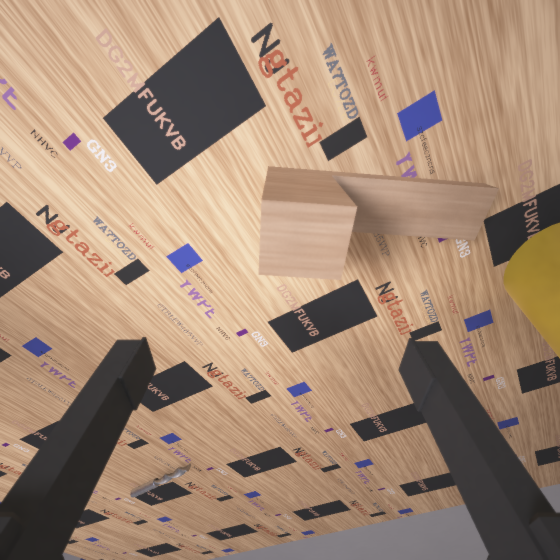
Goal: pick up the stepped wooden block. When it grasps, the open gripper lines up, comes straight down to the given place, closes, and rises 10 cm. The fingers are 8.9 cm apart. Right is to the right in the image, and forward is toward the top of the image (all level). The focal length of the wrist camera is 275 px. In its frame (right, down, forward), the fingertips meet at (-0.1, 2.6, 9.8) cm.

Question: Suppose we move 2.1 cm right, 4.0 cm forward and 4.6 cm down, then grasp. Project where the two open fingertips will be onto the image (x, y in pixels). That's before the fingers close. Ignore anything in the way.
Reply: (221, 202) and (432, 204)

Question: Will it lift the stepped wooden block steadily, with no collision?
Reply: Yes.

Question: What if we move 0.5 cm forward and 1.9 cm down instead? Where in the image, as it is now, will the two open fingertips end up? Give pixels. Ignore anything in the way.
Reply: (167, 308) and (387, 309)

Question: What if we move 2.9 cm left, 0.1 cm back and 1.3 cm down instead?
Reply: (92, 331) and (317, 332)

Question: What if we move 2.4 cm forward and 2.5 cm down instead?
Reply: (162, 259) and (392, 261)

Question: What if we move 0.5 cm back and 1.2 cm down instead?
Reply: (166, 339) and (388, 340)
